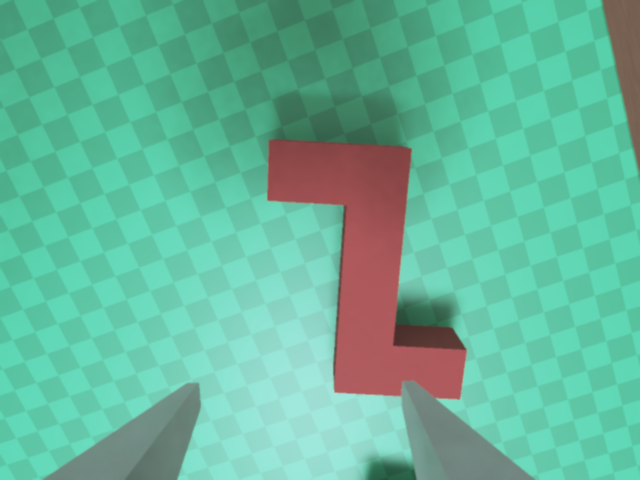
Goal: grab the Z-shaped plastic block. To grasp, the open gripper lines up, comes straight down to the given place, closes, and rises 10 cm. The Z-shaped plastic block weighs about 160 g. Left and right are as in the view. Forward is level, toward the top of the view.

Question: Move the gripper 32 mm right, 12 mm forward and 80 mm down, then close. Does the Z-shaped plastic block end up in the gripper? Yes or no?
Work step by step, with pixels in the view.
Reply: Open fingertips: (297, 291) and (439, 289)
Their height above the table: 18 mm
Way in: clear.
The fingers overlap it by 11 mm from their tips.
Width at the pads: 29 mm
Once gripped, the pads press on it head-on.
Weight: about 160 g
Center of mass: (368, 269), 10 mm horizontally from the middle of where it's gripped
The pads can hold that.
Answer: Yes

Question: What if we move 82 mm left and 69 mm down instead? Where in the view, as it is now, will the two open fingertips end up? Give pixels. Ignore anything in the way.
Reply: (75, 321) and (220, 319)

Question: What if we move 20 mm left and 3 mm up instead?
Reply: (145, 398) and (349, 396)

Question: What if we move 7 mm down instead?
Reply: (204, 384) and (398, 382)
